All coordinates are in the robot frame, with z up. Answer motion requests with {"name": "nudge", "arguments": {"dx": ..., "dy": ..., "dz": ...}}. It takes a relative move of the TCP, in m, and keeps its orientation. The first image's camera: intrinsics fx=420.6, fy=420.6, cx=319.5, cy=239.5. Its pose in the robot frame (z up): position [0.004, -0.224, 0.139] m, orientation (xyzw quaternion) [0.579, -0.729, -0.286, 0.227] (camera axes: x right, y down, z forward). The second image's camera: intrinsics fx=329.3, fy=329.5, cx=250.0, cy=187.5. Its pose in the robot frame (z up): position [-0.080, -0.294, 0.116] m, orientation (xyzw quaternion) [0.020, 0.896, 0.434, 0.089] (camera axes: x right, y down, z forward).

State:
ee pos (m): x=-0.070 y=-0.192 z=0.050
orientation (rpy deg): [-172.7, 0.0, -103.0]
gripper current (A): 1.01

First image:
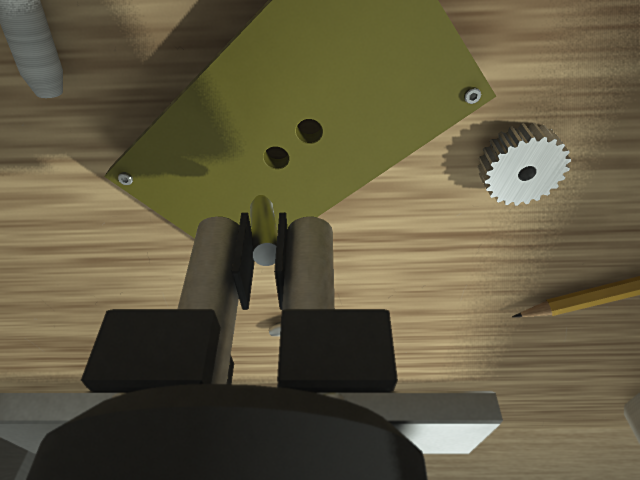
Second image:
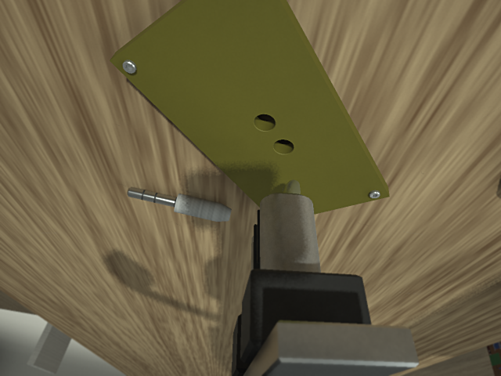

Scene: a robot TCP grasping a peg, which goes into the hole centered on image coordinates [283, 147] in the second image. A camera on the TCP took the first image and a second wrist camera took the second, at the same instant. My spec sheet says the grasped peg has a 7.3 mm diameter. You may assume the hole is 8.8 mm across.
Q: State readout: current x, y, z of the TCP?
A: x=-0.070 y=-0.192 z=0.050
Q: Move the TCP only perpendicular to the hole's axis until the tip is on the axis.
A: {"name": "nudge", "arguments": {"dx": 0.005, "dy": -0.006, "dz": 0.000}}
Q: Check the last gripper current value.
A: 1.01 A
